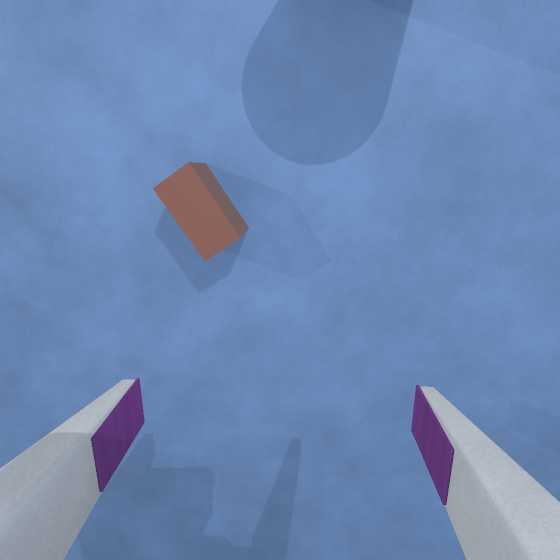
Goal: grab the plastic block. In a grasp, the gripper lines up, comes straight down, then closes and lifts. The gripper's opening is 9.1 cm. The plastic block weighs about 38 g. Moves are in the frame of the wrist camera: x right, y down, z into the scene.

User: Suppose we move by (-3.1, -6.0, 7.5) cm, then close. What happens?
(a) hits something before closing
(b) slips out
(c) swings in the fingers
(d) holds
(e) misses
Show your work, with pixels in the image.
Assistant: Open fingertips: (133, 243) and (304, 245)
Their height above the table: 4.3 cm
Way in: clear.
Between the pads: nothing. They close 0.6 cm short of it.
Answer: e

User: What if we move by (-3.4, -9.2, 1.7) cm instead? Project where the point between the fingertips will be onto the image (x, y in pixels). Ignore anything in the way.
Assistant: (186, 147)

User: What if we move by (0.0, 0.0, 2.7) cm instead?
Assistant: (276, 382)

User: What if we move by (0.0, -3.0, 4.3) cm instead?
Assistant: (276, 305)

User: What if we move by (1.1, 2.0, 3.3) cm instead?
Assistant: (303, 425)

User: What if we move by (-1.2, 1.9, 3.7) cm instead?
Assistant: (248, 421)

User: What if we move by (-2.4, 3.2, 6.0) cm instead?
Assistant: (227, 430)

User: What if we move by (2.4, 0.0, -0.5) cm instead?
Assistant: (351, 409)

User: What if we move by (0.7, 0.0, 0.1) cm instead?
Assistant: (296, 402)
